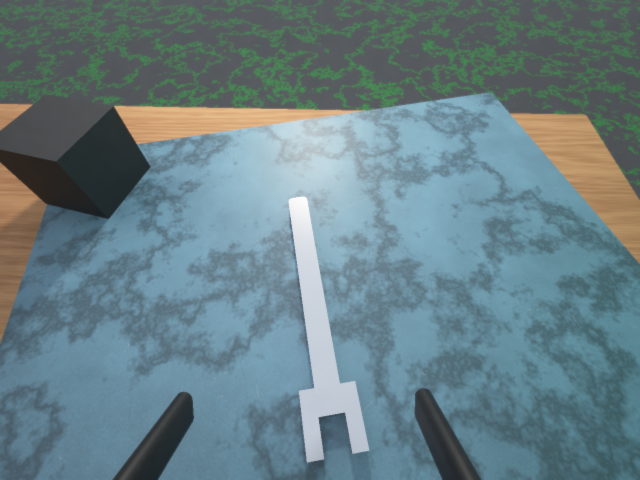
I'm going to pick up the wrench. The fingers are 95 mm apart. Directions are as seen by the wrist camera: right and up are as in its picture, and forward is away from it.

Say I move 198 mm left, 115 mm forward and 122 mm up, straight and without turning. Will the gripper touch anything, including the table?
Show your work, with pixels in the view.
Path of the gripper's tip: (303, 404) to (58, 175)
Height above the table: 60 mm to 36 mm
Nothing is in the way.
Answer: No.
